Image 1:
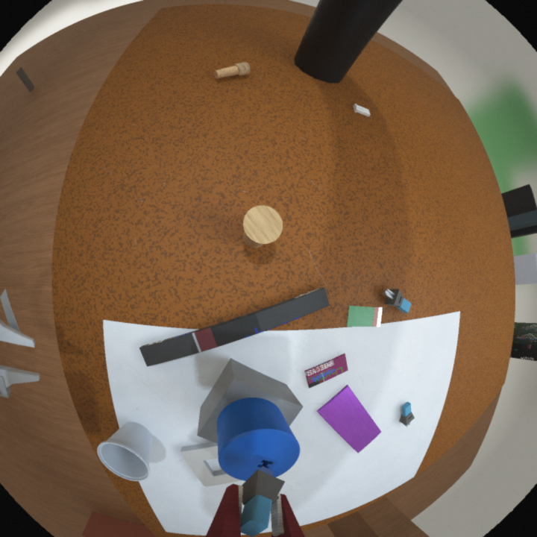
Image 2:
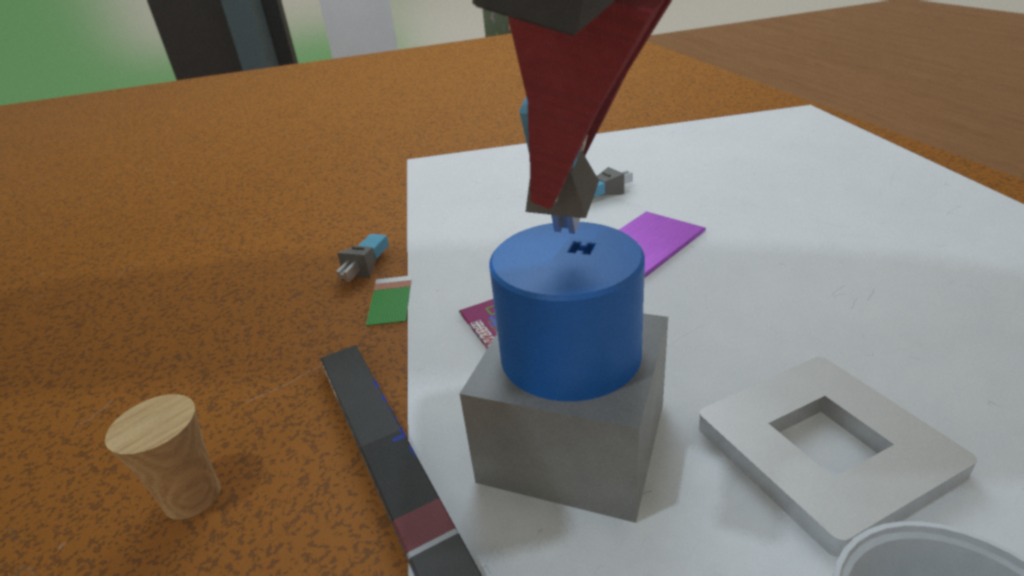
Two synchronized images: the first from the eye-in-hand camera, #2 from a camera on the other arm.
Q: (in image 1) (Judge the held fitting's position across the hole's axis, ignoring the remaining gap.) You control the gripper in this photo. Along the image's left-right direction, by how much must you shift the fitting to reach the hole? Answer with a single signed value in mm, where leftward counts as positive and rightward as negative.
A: -1 mm

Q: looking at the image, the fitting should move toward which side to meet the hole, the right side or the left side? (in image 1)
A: the right side

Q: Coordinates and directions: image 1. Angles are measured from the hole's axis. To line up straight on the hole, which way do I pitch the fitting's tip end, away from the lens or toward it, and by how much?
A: Toward the lens, 13°

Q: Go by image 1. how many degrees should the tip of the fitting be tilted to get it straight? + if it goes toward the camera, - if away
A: +13°

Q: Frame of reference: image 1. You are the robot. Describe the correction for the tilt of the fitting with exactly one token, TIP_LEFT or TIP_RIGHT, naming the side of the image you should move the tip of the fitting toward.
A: TIP_LEFT

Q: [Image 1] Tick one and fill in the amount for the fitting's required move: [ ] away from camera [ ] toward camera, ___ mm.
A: Away from camera, 4 mm
